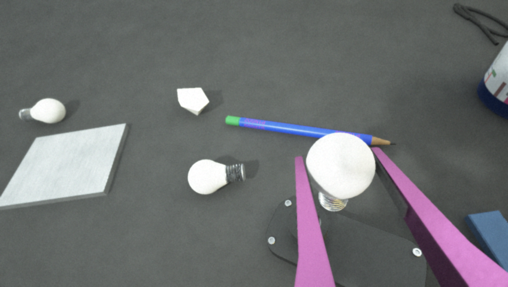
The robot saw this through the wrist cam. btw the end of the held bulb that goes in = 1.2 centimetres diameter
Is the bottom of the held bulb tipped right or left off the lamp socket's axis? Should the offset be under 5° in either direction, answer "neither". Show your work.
Bottom at (332, 199)
30 mm back along its center line: (340, 159)
If it were straight, that would be at (340, 159)
The difference has a component of 0.3 px right
At about 3.1 px/mm, that's 0.3 / 3.1 = 0.1 mm
Its top leans asin(0.1 / 30) = 0° that way
=> neither

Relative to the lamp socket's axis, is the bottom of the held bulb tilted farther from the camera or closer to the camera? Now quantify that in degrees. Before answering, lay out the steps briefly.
If it were straight, the held bulb would be seen about 27° from end-on
It's seen about 27° from end-on
Its top leans 27 - 27 = 0°
=> 0°
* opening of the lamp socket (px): (307, 221)
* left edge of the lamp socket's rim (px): (295, 219)
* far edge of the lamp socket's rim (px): (309, 210)
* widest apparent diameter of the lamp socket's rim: 26 px
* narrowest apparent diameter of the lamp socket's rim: 24 px
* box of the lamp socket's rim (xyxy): [294, 209, 320, 234]
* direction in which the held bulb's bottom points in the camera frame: [0.14, 0.62, 0.77]
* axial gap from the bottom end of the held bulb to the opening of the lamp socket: 29.0 mm
